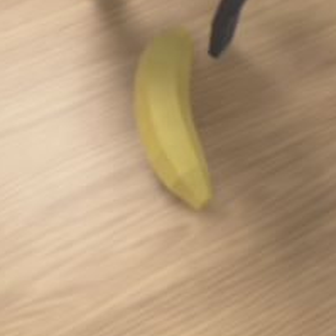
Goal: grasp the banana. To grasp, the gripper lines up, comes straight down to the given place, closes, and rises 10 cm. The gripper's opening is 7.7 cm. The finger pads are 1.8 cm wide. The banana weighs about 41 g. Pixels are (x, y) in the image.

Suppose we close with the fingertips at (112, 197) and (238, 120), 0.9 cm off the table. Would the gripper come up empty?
No.
